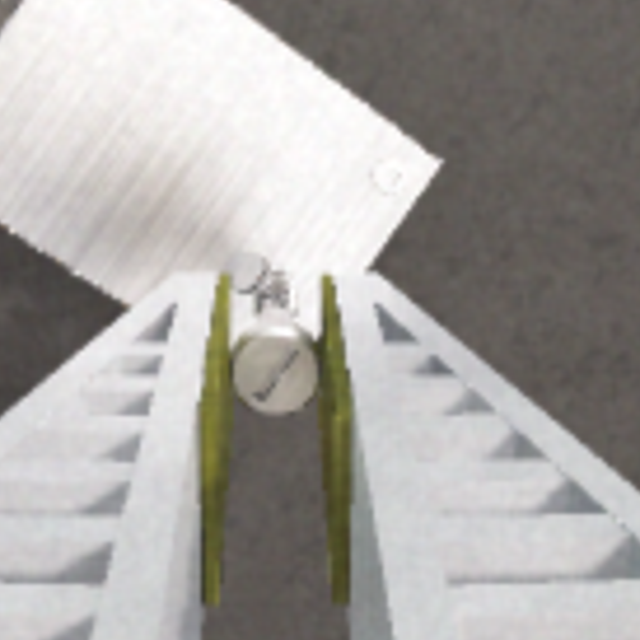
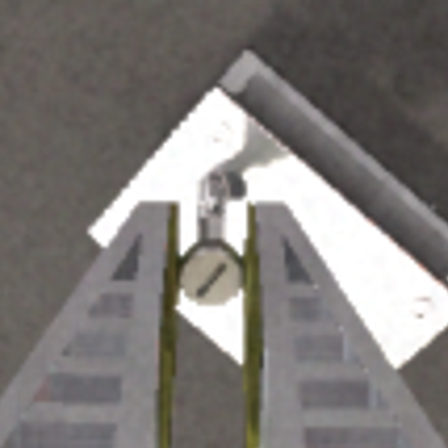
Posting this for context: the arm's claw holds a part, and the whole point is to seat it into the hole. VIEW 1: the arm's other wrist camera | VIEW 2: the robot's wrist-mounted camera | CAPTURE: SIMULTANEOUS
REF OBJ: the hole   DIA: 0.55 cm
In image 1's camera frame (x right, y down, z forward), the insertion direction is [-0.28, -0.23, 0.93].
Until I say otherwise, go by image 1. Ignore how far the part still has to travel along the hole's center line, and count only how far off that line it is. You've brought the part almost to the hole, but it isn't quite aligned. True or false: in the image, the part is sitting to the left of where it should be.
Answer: False
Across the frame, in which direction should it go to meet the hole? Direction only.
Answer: left
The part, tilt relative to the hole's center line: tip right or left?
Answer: Right
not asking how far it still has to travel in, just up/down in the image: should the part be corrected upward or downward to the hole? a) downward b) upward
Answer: b
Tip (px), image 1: [275, 285]
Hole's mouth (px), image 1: [248, 273]
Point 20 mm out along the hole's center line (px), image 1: [296, 320]
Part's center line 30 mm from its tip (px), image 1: [275, 365]
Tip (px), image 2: [212, 183]
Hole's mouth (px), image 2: [232, 187]
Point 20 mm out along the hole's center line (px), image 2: [196, 240]
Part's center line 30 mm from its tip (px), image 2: [211, 271]
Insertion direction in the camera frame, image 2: [0.33, -0.34, 0.88]
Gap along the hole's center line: 2 mm
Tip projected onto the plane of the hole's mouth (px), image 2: [215, 178]
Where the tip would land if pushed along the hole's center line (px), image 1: [271, 281]
